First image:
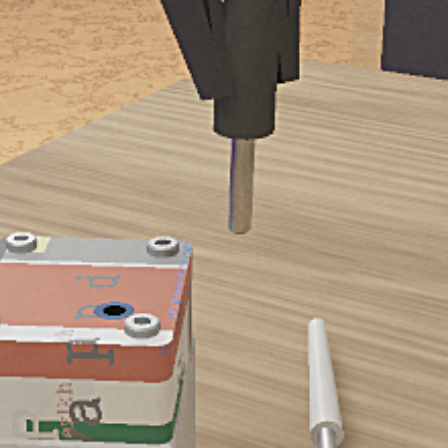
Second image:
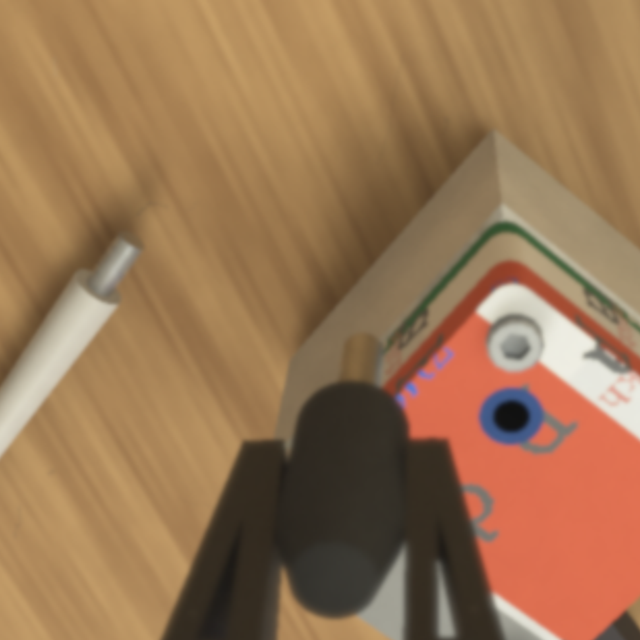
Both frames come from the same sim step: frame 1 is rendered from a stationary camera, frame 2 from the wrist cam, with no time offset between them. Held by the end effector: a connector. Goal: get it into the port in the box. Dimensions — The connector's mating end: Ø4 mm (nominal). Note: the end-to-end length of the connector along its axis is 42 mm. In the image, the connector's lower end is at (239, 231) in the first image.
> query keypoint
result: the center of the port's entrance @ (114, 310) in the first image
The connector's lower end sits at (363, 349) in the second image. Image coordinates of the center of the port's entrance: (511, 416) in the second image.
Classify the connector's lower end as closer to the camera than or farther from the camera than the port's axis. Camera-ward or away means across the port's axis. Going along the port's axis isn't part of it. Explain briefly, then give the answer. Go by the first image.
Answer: The first image: tip at (239, 231), port at (114, 310)
The second image: tip at (363, 349), port at (511, 416)
Let g be the gap along the axis, d the offset away from the first image's camera, and s the offset to the right in the first image
s ≈ 22.1 mm
In the first image it looks 12.8 mm out along the axis: 0.9 g + 0.44 d - 0.02 s = 12.8
In the second image it looks -13.7 mm across the axis (right is positive): -0.65 d - 0.76 s = -13.7
Solving: g = 17.0 mm, d = -4.8 mm
=> closer

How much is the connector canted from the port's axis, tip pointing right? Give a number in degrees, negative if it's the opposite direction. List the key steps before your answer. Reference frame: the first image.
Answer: Tip at (239, 231)
30 mm back along its center line: (246, 56)
If it were straight, that would be at (242, 56)
The difference has a component of 3.6 px right
At about 6.3 px/mm, that's 3.6 / 6.3 = 0.6 mm
Its rear end leans asin(0.6 / 30) = 1° that way, so its tip points left
=> -1

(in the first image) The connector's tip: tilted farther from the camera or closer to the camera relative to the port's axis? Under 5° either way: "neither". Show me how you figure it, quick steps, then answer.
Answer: Tip at (239, 231)
30 mm back along its center line: (246, 56)
If it were straight, that would be at (242, 56)
The difference has a component of 0.8 px closer to the camera
At about 1.76 px/mm, that's 0.8 / 1.76 = 0.5 mm
Its rear end leans asin(0.5 / 30) = 1° that way, so its tip points farther from the camera
=> neither
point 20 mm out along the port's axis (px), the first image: (110, 207)
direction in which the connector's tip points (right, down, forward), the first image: [0.00, 0.86, 0.51]
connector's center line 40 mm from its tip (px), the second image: (335, 567)
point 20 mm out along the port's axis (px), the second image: (520, 507)
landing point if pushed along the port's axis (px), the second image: (370, 281)
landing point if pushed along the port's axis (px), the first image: (238, 321)
